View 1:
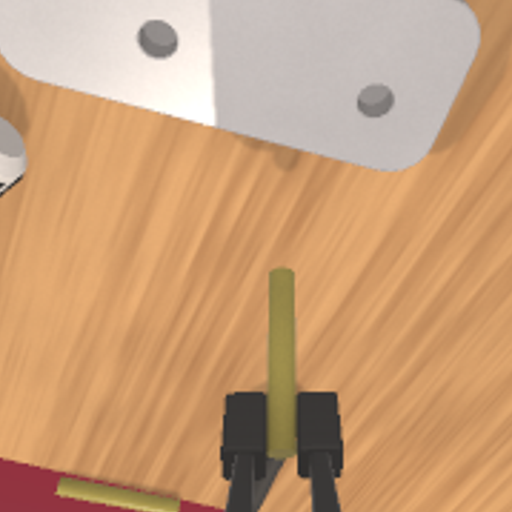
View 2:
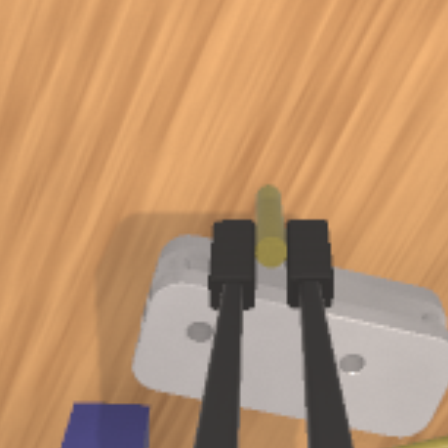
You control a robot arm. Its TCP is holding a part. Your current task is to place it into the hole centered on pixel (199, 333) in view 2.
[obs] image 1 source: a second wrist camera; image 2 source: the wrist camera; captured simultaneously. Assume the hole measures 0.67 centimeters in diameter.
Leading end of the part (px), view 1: [281, 274]
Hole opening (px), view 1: [375, 102]
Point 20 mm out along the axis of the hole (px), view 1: [389, 156]
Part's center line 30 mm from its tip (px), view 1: [281, 405]
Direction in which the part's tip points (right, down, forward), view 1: [-0.02, -0.82, 0.57]
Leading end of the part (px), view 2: [268, 196]
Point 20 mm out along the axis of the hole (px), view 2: [192, 396]
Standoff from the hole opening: 1.1 mm
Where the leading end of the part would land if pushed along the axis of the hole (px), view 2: [268, 194]
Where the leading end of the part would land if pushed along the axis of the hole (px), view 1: [281, 271]
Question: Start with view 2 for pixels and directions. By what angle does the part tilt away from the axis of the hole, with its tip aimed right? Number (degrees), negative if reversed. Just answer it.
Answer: 1
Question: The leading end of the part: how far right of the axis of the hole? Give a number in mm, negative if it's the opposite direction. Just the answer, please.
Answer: 14.6
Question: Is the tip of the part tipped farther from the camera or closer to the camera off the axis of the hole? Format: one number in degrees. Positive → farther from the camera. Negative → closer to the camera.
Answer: 19
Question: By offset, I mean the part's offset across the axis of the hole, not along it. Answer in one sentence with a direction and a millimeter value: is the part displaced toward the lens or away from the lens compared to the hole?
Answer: It is displaced 41.7 mm toward the lens.
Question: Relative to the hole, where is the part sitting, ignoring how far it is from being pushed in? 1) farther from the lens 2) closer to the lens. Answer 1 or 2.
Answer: 2
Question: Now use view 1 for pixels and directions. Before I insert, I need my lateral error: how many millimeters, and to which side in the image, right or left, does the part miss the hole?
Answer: 22.2 mm, left
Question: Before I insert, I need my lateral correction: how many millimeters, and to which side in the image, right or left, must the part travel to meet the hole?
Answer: 22.2 mm, right
